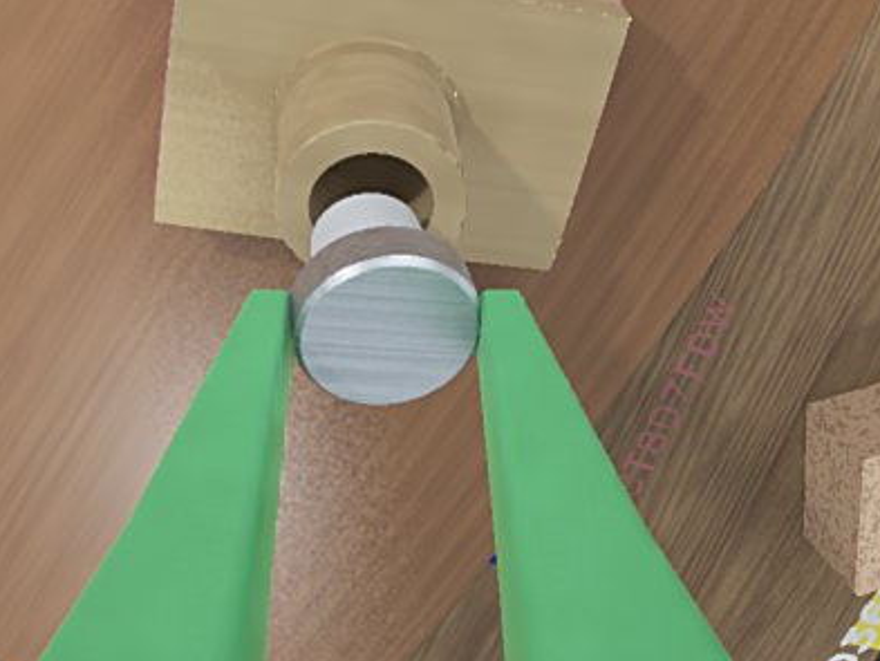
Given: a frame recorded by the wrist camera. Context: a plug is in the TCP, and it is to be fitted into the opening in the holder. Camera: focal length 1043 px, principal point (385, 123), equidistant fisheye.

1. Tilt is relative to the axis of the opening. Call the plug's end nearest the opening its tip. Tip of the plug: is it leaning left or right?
Left.

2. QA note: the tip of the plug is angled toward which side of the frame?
Left

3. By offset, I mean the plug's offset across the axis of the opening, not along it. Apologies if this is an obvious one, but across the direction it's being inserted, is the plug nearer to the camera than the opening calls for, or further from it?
further

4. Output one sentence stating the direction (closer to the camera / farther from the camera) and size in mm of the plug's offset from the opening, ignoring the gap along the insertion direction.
The plug is 4.1 mm farther from the camera.

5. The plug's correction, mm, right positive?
1.2 mm

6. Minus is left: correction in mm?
1.2 mm
